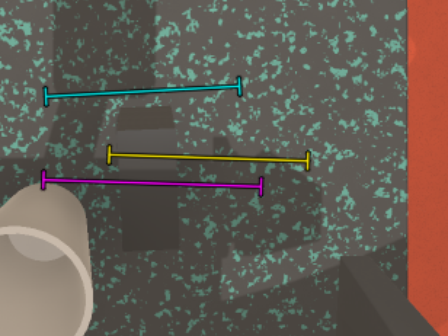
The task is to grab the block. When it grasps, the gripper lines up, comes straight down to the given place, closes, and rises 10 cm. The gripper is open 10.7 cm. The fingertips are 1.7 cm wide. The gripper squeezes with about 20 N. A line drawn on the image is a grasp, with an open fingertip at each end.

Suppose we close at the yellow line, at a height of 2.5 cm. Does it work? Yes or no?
Yes
